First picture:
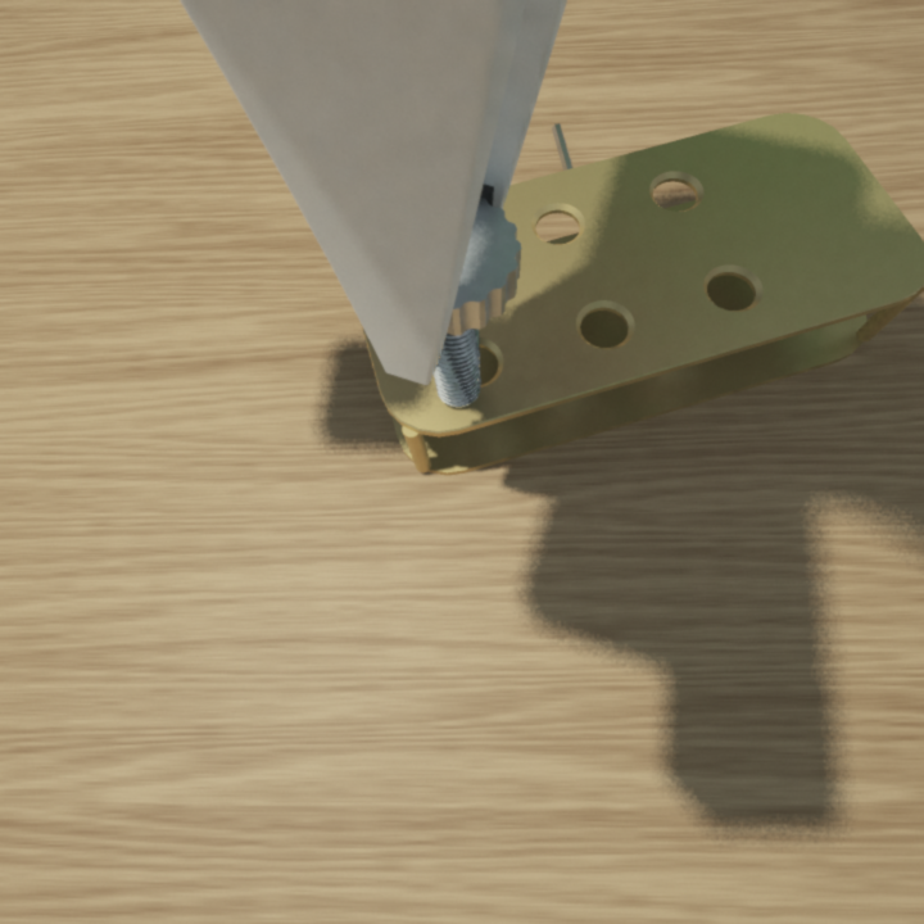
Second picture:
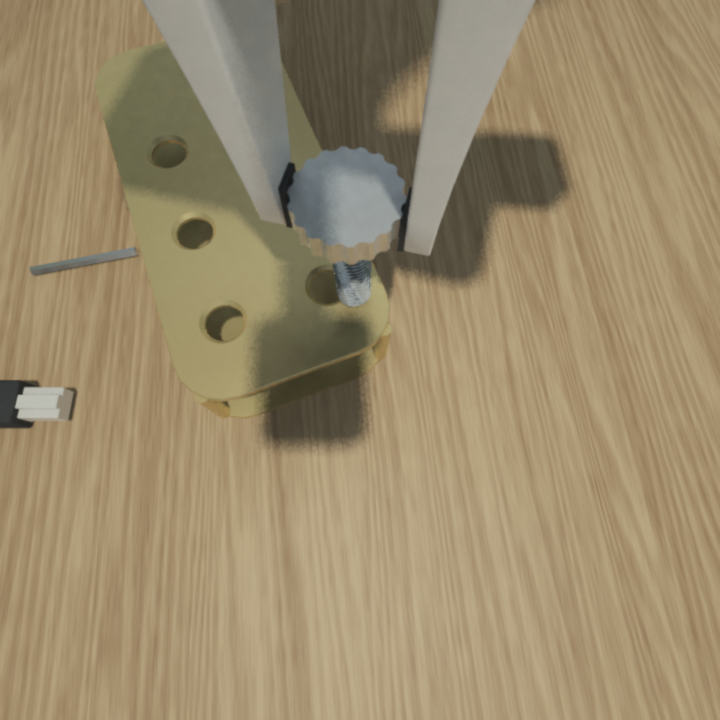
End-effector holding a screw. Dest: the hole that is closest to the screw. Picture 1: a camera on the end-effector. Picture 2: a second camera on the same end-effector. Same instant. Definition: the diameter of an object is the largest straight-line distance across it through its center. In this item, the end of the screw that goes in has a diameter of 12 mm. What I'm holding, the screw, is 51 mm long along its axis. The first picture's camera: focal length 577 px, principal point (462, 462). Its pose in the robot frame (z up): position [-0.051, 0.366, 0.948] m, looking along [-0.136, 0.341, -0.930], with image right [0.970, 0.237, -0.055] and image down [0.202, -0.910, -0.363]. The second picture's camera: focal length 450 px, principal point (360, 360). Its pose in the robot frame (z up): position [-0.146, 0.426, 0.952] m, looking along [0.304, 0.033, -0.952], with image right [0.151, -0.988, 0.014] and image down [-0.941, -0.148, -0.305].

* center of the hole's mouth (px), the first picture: (474, 362)
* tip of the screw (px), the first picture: (459, 389)
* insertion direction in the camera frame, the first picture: [0.05, 0.36, 0.93]
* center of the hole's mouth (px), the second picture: (327, 284)
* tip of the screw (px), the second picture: (354, 291)
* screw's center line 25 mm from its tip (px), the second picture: (351, 253)
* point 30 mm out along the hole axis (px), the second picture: (322, 236)
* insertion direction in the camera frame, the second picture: [-0.01, 0.31, 0.95]
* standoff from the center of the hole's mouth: 1.3 mm
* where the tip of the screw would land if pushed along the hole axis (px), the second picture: (354, 293)
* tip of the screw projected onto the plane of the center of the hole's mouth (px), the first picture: (459, 391)
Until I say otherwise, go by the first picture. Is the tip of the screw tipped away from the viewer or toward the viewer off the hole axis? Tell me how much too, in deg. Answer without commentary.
2° toward
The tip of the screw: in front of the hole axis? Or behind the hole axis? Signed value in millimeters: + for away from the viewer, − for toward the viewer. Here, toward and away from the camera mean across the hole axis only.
-8.6
